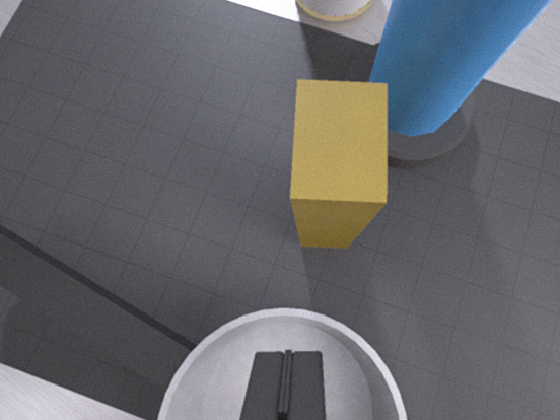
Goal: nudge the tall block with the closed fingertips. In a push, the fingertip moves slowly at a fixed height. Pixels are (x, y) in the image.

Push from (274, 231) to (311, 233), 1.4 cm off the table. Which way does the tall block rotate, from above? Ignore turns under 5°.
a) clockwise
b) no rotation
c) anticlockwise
c
